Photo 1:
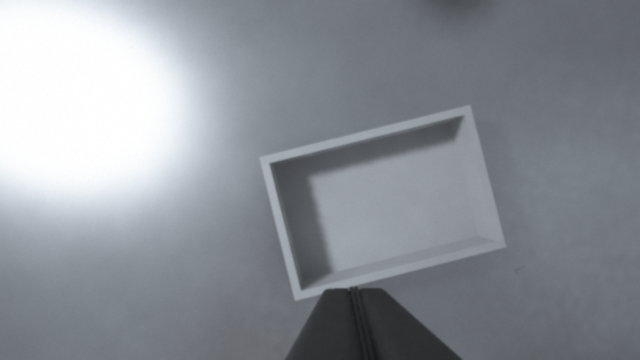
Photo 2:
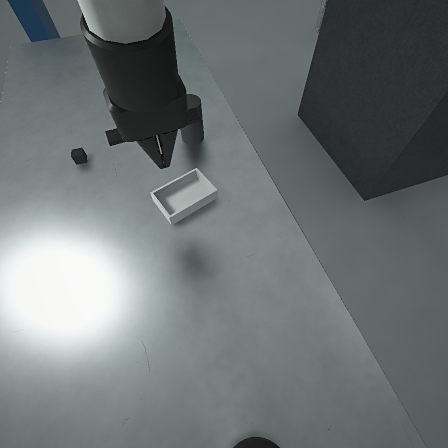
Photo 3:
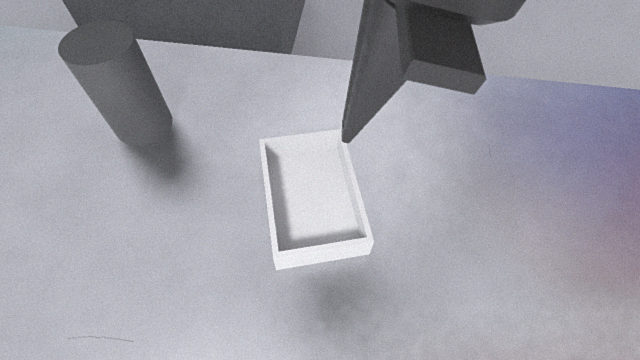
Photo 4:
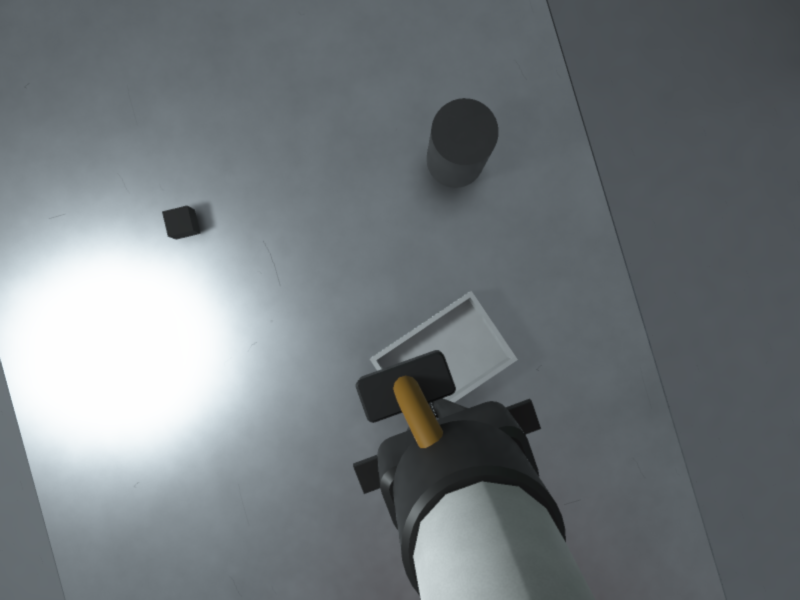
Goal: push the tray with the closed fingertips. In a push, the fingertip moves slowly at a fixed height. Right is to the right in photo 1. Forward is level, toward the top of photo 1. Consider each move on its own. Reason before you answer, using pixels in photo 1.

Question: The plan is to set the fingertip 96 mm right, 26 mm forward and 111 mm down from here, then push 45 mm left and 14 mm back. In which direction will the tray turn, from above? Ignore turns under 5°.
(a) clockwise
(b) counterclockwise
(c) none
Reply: Center of mass: [377, 200]
Path: [512, 189] to [428, 216]
Looking along the push, its line passes 16 mm left of the center of mass.
Pushing on the left turns it clockwise.
Answer: a

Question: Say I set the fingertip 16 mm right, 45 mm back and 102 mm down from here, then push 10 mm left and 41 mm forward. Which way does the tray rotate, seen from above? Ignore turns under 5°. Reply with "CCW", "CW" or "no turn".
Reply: Center of mass: [377, 200]
Path: [365, 328] to [344, 246]
Looking along the push, its line passes 23 mm left of the center of mass.
Pushing on the left turns it clockwise.
Answer: CW

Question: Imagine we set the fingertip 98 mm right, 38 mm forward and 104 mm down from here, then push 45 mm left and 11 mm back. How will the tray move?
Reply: Center of mass: [377, 200]
Path: [524, 165] to [437, 187]
The line of the push goes through the center of mass.
That leaves almost no lever to turn it.
Answer: It slides along with almost no turn.
